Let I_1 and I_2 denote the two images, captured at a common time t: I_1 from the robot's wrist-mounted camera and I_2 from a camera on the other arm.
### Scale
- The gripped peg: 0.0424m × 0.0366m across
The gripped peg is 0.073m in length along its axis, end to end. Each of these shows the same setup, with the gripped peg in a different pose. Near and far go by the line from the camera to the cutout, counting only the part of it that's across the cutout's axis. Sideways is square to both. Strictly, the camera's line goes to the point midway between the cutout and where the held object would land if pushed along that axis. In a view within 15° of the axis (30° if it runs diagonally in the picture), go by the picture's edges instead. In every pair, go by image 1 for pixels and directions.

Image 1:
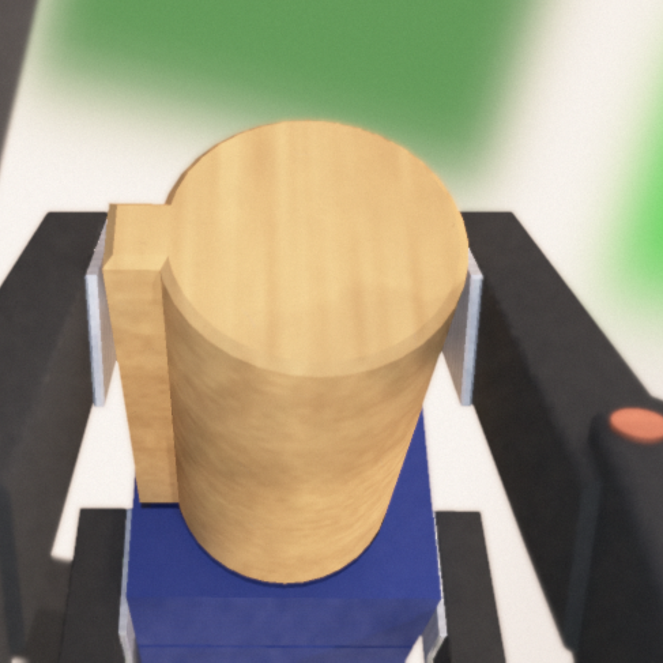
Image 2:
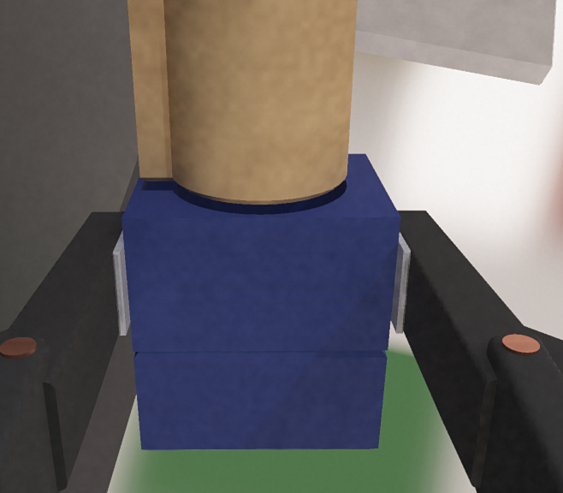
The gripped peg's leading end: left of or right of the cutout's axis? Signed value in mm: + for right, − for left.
-0.1
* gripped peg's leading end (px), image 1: [282, 479]
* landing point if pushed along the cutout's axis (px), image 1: [282, 483]
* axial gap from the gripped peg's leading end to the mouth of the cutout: 1.5 mm

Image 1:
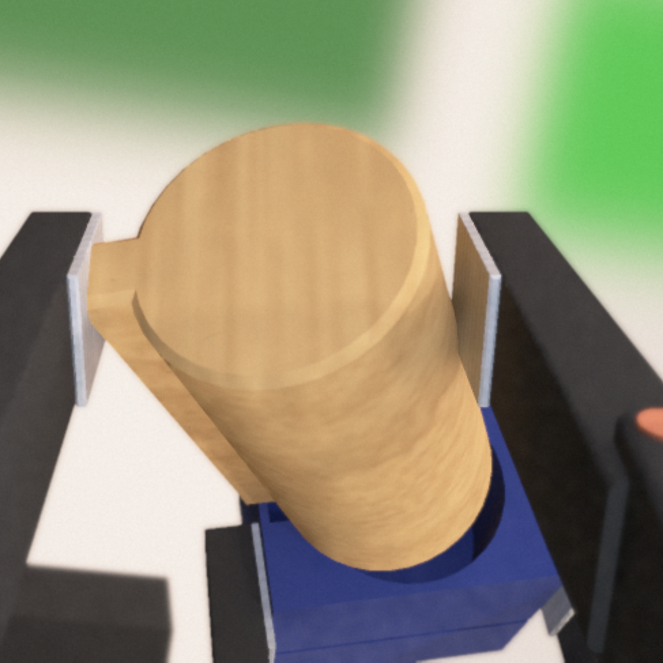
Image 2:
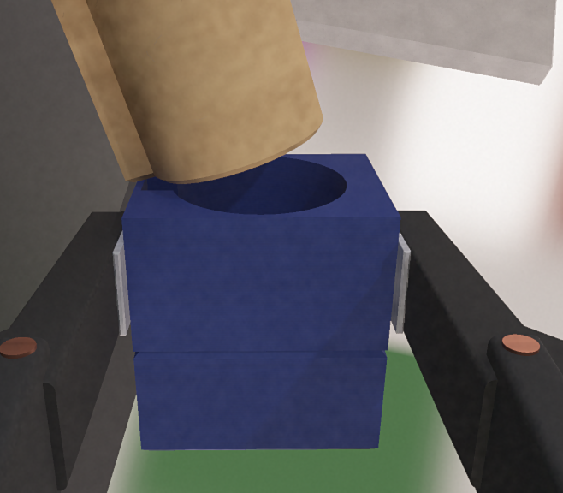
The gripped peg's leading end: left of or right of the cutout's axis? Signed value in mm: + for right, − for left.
-3.7
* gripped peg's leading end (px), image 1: [383, 466]
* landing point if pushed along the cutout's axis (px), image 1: [378, 481]
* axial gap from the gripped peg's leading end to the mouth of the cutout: 7.2 mm

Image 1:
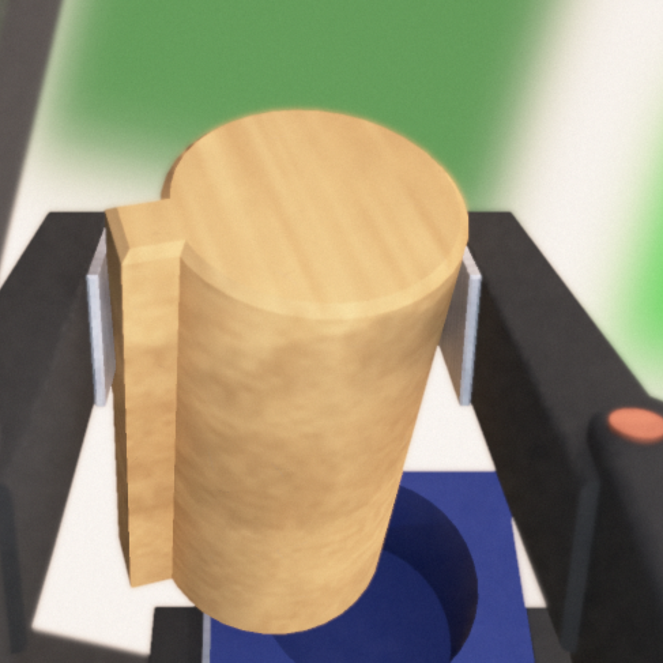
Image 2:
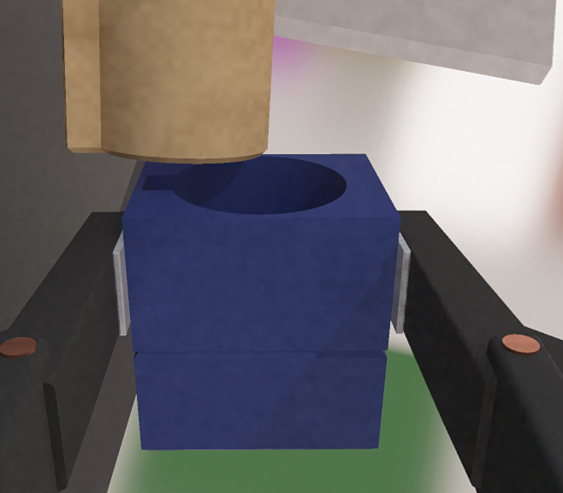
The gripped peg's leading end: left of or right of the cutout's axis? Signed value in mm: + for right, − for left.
-17.2
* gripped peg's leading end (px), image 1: [268, 532]
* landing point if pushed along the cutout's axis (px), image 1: [267, 546]
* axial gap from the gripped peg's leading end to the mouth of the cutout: 5.4 mm

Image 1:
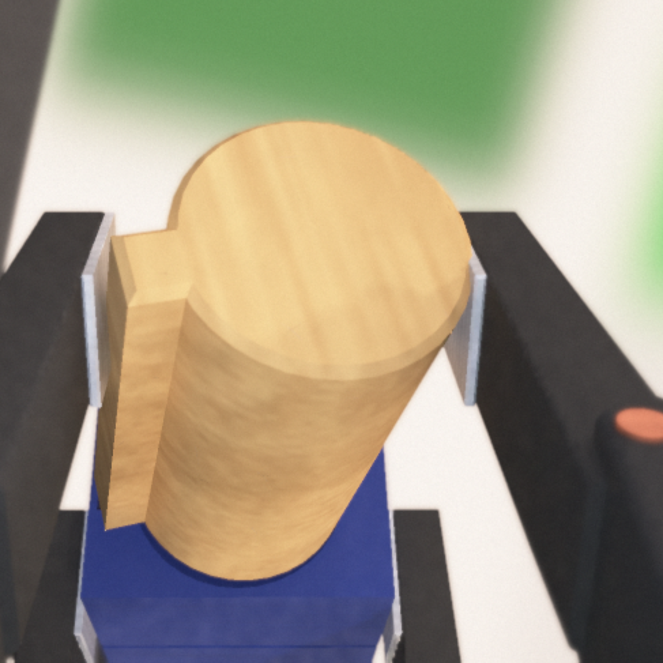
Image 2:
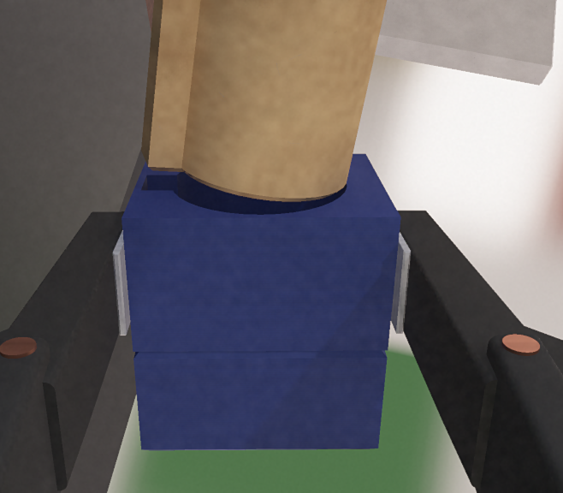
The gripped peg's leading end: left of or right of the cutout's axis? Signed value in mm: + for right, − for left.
0.0
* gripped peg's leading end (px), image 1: [238, 476]
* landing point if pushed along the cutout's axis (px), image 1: [238, 482]
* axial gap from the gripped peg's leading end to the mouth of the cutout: 2.7 mm

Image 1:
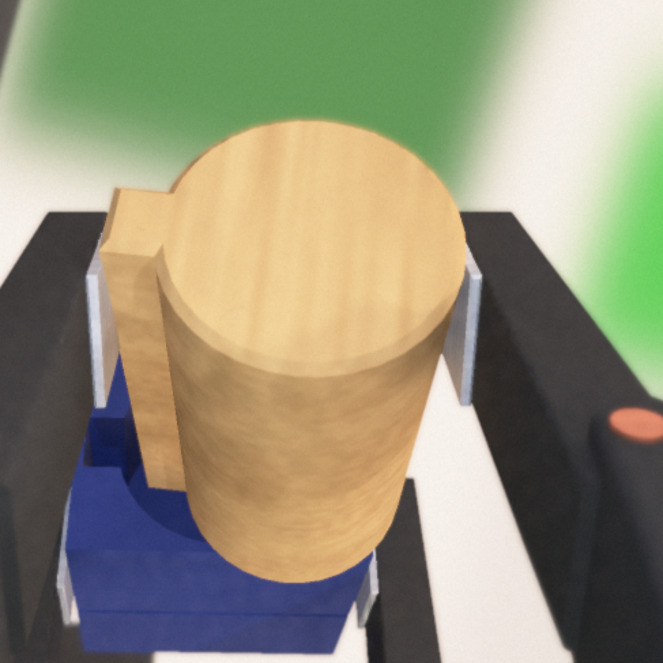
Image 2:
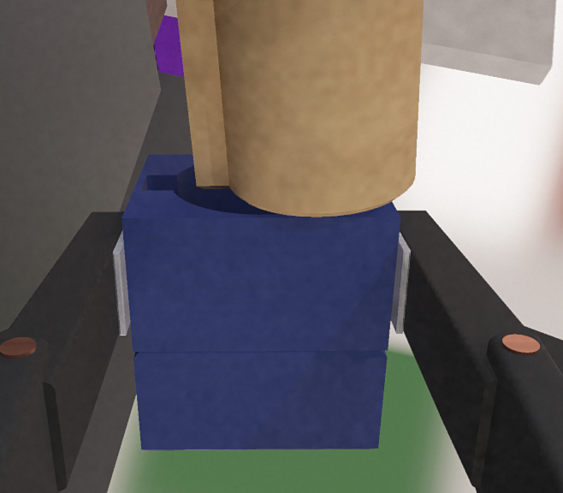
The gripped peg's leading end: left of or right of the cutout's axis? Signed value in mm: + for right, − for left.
13.0
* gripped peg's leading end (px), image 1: [292, 479]
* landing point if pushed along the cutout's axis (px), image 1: [290, 487]
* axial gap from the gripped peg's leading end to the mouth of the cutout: 3.1 mm
